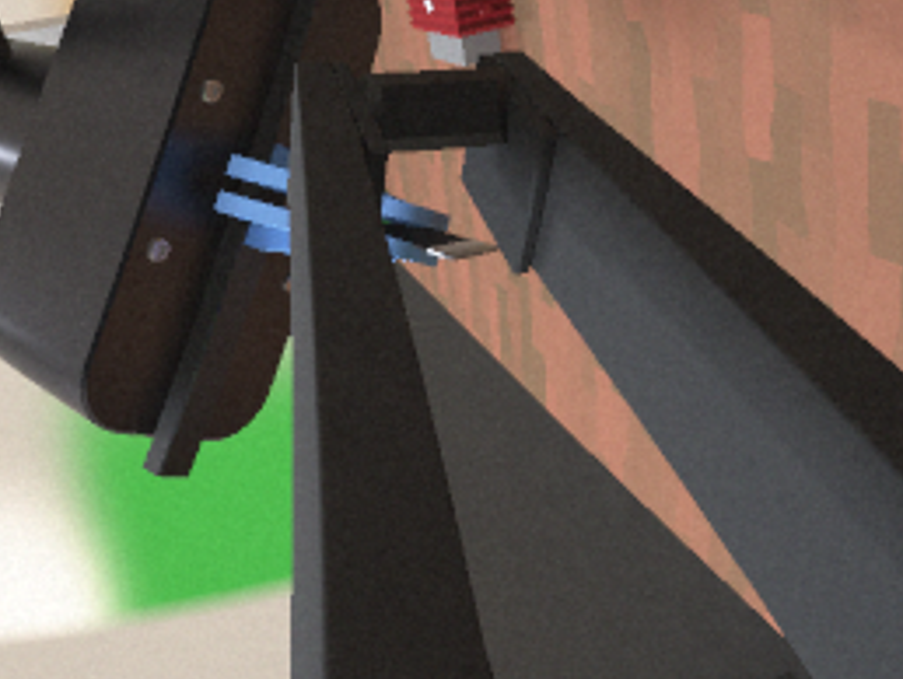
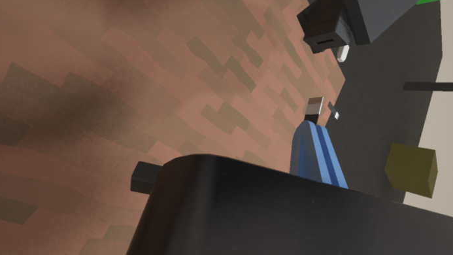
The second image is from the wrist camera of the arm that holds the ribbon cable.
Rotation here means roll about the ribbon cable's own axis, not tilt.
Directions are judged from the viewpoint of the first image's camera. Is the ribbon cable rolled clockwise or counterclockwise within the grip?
counterclockwise

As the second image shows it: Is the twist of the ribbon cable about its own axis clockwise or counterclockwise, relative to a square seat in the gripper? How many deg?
24.1 deg clockwise

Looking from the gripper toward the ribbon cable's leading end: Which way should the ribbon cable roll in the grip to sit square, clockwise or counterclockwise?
counterclockwise

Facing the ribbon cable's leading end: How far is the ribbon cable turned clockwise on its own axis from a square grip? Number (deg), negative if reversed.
-24.1

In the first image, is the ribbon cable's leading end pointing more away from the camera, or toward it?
toward
